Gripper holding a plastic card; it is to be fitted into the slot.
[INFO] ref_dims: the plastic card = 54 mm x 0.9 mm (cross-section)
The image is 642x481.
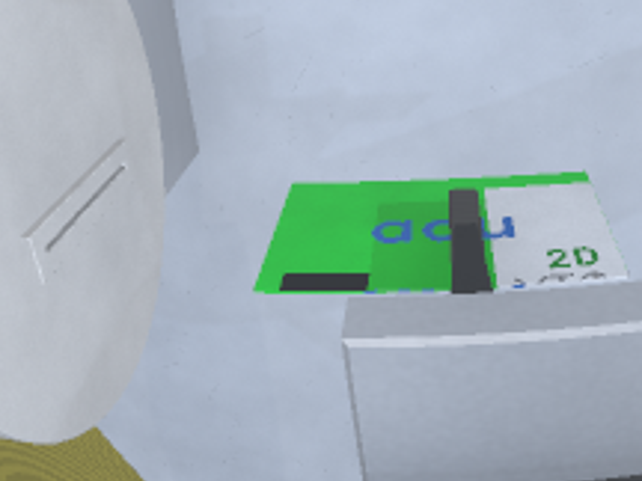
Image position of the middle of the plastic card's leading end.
(274, 231)
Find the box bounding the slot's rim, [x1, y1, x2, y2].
[47, 162, 126, 252]
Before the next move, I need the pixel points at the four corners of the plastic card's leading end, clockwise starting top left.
(290, 185), (291, 187), (254, 289), (254, 286)
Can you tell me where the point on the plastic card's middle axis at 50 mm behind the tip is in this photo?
(467, 227)
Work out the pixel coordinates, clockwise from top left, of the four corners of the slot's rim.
(125, 162), (126, 167), (49, 252), (47, 246)
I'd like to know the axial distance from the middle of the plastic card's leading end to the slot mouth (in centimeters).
5.3 cm
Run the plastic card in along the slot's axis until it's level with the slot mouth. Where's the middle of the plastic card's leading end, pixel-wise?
(96, 233)
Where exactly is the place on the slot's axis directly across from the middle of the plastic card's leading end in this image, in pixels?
(270, 198)
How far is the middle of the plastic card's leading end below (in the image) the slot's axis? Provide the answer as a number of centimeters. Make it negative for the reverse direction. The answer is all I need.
+0.9
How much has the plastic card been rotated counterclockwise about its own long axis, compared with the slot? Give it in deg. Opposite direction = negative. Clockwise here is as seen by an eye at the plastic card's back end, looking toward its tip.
+2
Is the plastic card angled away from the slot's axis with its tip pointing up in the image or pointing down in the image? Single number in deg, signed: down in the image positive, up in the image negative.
-2
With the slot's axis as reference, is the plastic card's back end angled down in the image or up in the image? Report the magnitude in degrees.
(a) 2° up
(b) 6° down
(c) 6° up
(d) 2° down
d
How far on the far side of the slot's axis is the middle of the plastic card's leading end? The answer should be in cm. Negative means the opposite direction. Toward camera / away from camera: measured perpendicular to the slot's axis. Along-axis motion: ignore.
+0.3
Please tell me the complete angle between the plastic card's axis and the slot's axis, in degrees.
2°
